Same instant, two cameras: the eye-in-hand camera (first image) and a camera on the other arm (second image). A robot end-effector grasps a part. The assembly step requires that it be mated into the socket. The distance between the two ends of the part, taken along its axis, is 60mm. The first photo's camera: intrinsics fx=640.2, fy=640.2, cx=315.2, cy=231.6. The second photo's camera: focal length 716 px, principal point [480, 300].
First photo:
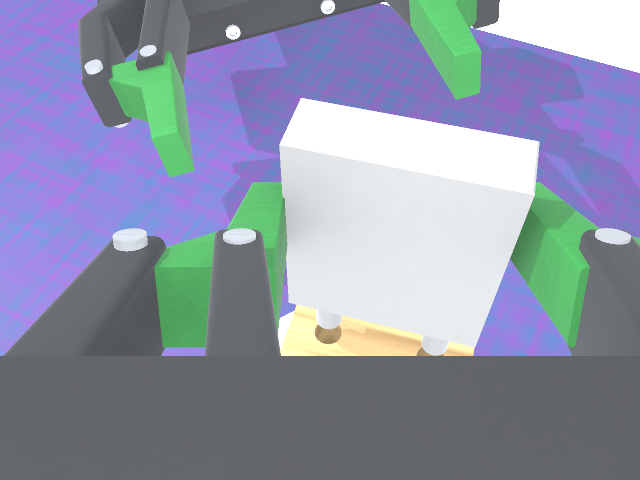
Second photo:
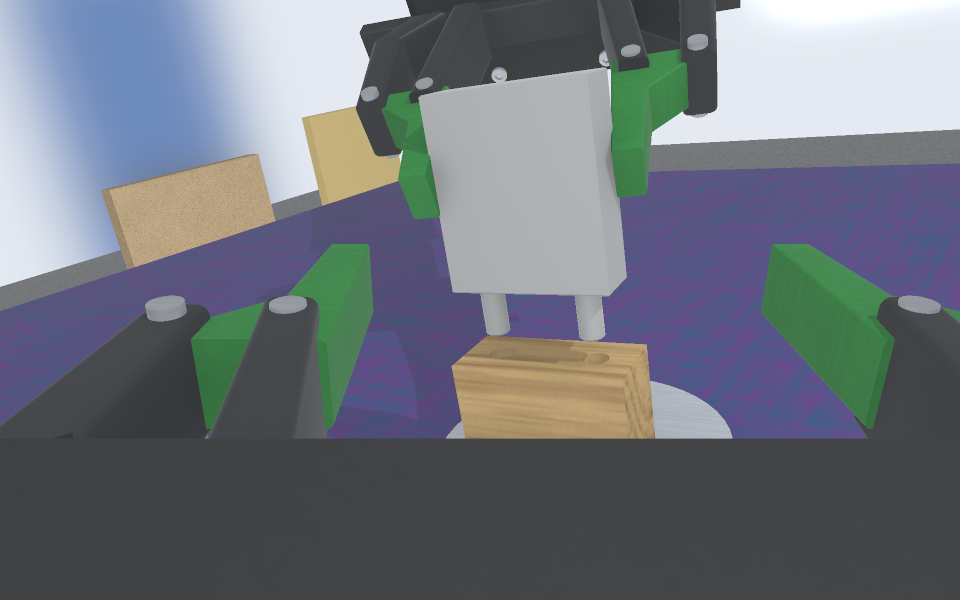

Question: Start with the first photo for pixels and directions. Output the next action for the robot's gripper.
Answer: It's lined up and straight, so push it straight in.
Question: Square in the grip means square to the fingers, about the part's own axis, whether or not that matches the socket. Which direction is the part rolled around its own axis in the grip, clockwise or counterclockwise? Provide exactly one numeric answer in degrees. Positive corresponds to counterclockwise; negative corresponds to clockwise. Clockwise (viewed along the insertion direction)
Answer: -15.9
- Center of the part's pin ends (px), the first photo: [380, 332]
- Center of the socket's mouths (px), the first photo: [378, 344]
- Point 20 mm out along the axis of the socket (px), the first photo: [385, 298]
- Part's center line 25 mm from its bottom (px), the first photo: [390, 268]
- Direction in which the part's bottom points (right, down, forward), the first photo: [0.00, 0.63, 0.77]
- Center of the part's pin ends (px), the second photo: [544, 335]
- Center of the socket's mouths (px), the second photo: [547, 355]
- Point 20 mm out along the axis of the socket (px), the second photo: [536, 278]
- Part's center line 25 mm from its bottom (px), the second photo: [530, 236]
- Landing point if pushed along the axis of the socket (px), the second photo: [547, 355]
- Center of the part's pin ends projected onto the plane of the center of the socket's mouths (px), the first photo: [378, 344]
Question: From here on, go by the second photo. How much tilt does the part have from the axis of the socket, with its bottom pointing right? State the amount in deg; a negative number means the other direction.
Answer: -0.2
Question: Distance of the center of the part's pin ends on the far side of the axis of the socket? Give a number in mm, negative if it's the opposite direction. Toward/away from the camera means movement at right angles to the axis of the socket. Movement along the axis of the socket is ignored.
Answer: -0.2
